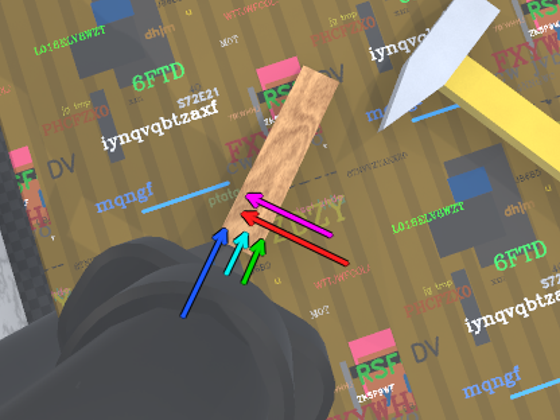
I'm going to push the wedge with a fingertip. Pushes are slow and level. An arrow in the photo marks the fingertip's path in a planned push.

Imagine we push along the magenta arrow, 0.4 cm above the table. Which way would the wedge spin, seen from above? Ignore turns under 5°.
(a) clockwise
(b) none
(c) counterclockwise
a
